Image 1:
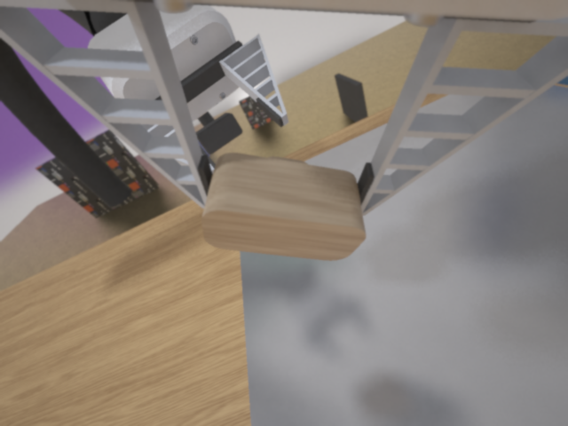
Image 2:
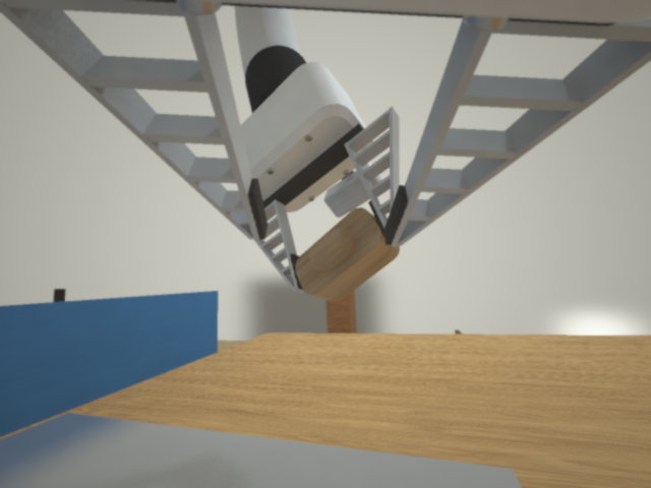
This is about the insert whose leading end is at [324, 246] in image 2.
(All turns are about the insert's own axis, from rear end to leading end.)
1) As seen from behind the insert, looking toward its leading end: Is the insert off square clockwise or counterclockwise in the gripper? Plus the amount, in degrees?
clockwise, 9°
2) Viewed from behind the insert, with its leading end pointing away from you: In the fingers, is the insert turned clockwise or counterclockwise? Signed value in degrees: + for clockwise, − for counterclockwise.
9
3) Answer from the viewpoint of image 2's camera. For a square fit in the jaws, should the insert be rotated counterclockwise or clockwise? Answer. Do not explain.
clockwise
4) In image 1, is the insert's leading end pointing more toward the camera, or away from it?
away
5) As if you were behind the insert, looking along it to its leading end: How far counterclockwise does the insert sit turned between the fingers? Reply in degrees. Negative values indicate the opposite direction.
-9
